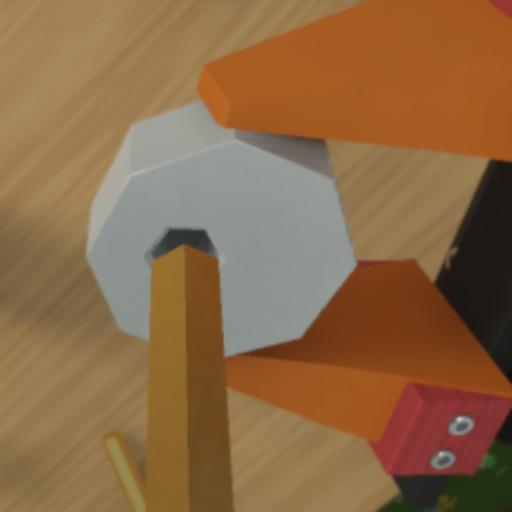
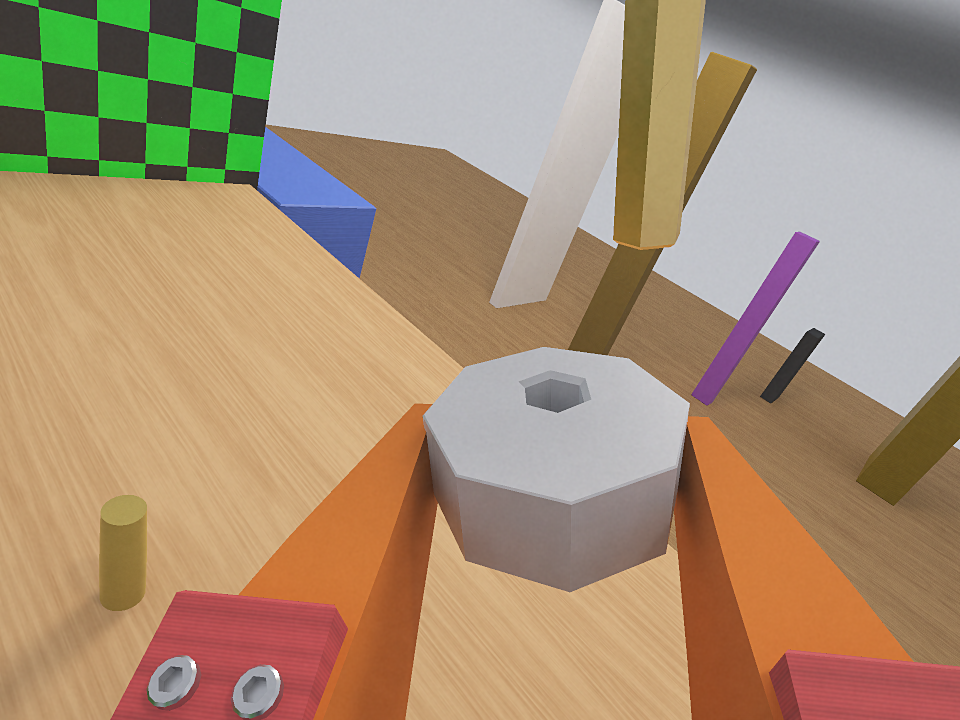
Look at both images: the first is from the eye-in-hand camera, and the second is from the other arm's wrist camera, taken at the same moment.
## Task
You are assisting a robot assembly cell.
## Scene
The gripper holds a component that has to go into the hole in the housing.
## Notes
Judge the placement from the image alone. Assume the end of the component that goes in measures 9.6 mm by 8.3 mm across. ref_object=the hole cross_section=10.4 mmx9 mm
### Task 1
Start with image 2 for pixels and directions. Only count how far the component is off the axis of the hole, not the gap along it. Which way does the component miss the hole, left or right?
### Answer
right
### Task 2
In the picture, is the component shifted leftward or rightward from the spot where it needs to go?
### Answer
It's shifted rightward.
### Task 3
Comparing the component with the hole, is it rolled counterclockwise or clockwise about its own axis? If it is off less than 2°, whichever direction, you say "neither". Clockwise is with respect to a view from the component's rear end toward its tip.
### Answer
Clockwise
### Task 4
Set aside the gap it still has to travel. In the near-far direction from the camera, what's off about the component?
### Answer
It's too far from the camera.
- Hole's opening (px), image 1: (185, 258)
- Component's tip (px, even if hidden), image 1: (185, 273)
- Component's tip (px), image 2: (646, 240)
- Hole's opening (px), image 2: (553, 390)
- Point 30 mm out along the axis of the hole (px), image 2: (552, 200)
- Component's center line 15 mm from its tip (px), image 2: (655, 126)
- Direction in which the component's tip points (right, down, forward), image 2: [0.06, 0.87, 0.49]
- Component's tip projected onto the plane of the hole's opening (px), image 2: (635, 382)
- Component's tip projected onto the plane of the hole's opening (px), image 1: (184, 181)
